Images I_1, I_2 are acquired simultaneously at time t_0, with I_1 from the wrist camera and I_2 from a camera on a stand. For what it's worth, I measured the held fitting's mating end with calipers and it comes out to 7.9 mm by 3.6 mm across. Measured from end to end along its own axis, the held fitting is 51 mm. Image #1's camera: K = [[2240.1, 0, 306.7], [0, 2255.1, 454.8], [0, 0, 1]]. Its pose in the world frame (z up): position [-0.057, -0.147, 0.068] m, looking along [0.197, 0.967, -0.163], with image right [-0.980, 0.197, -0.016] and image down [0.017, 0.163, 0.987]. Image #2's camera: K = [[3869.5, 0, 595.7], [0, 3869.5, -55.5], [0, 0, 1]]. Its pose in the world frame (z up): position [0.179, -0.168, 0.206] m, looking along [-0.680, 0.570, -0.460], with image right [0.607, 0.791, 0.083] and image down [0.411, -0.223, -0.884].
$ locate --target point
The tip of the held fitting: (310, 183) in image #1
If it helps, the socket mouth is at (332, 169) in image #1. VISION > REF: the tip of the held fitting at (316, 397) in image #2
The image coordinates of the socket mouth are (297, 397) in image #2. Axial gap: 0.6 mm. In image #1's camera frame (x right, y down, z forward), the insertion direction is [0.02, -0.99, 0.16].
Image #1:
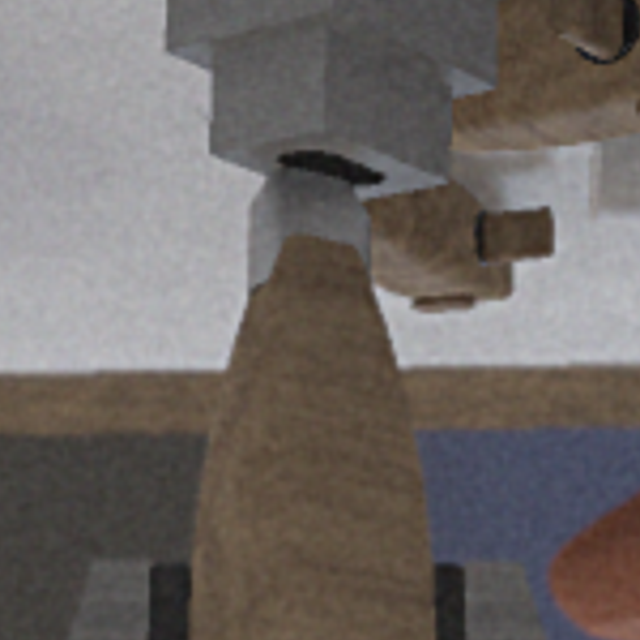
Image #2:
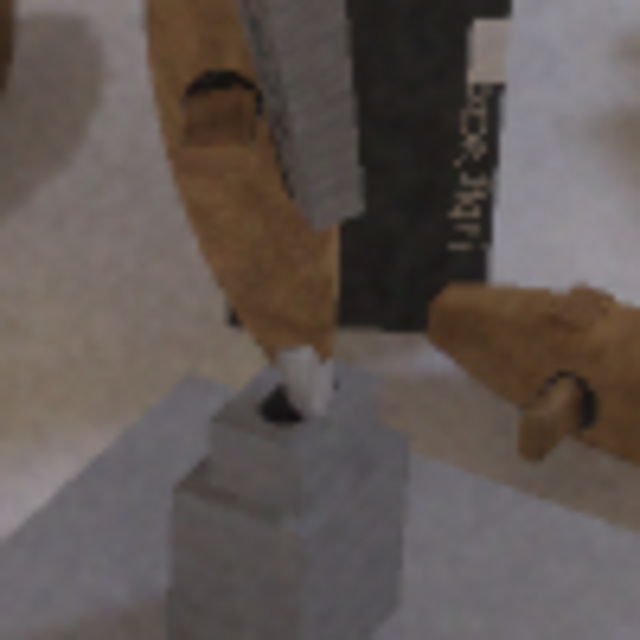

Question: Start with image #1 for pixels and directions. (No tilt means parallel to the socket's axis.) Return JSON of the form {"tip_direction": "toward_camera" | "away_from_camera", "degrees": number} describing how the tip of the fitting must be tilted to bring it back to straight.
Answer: {"tip_direction": "toward_camera", "degrees": 15}
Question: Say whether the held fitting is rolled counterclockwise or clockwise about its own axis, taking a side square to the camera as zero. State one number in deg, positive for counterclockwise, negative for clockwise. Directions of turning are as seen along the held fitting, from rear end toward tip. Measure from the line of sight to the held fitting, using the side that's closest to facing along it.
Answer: -26
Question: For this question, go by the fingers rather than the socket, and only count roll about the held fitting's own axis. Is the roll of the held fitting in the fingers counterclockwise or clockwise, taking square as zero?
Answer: Clockwise
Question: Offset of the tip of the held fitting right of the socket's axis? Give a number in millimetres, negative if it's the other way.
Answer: -1.3
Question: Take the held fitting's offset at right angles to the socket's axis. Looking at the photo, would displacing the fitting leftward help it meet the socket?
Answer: No
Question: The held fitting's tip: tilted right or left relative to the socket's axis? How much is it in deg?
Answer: Left, 1 deg
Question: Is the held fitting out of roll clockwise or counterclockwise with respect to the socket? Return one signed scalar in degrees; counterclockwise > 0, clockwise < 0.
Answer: 27
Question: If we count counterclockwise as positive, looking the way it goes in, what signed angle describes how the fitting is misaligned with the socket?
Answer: 27°
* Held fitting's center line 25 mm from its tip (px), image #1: (310, 567)
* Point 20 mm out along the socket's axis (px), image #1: (327, 497)
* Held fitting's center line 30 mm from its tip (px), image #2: (237, 97)
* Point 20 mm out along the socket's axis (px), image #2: (309, 185)
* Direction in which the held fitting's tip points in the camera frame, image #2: [0.16, 0.82, 0.54]
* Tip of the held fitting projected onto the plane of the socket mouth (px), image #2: (315, 403)
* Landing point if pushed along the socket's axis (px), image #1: (310, 173)
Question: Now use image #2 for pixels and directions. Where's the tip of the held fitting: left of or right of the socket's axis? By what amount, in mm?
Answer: Right, 1.5 mm
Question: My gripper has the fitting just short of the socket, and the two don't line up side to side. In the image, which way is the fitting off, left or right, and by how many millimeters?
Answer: Right, 1.5 mm
